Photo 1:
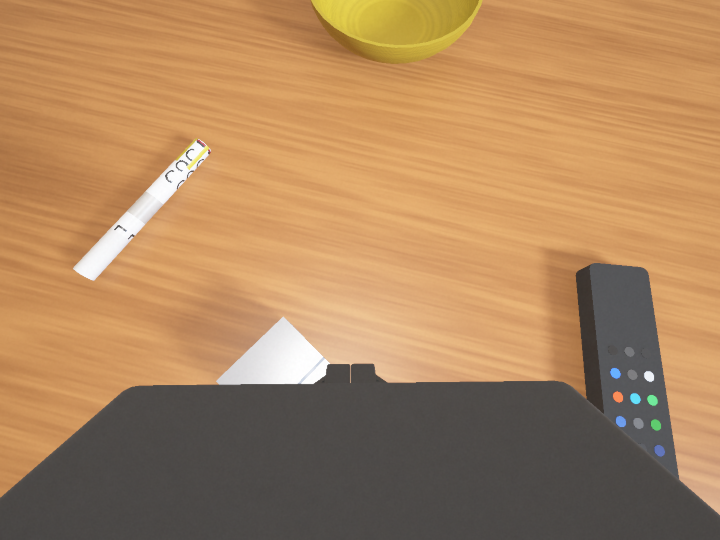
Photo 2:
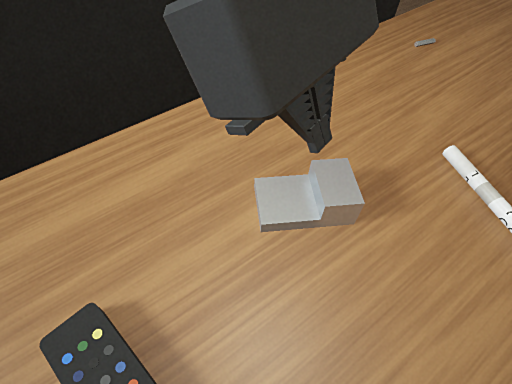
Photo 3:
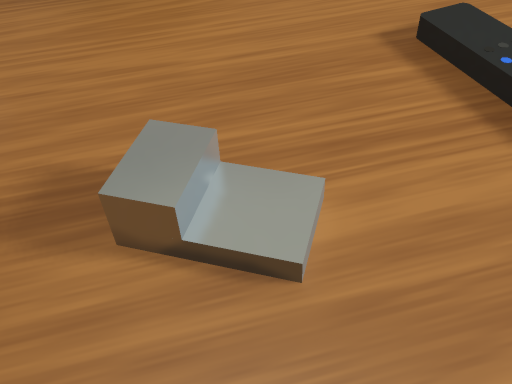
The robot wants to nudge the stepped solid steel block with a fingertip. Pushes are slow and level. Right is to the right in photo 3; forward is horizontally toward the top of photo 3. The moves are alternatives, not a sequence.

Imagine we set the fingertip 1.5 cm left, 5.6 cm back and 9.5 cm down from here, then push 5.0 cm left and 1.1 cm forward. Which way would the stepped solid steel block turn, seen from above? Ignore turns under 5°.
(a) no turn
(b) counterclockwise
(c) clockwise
c

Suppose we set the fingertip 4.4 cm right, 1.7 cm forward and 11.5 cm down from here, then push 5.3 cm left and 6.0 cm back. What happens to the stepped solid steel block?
It slides, and turns clockwise by about 45° (seen from above).

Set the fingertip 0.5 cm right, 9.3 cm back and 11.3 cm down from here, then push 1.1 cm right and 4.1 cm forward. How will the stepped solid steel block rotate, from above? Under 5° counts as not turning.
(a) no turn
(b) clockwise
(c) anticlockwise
c

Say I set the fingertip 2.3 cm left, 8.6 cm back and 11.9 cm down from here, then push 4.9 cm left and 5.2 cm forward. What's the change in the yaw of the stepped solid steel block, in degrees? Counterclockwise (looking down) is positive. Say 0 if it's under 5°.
-25

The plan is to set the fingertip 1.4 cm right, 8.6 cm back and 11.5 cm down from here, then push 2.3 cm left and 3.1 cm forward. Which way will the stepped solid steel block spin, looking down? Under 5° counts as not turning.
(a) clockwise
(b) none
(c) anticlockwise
c

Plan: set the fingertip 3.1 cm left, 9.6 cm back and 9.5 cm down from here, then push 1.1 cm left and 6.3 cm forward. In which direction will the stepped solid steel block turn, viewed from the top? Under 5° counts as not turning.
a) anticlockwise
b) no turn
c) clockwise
c

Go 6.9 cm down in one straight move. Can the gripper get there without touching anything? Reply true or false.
true

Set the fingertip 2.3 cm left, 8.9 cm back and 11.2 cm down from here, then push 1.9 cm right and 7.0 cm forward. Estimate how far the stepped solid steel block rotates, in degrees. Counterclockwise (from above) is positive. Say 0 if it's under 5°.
44

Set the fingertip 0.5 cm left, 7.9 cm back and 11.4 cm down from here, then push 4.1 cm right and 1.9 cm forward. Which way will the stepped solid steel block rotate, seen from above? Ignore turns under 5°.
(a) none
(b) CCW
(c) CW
b
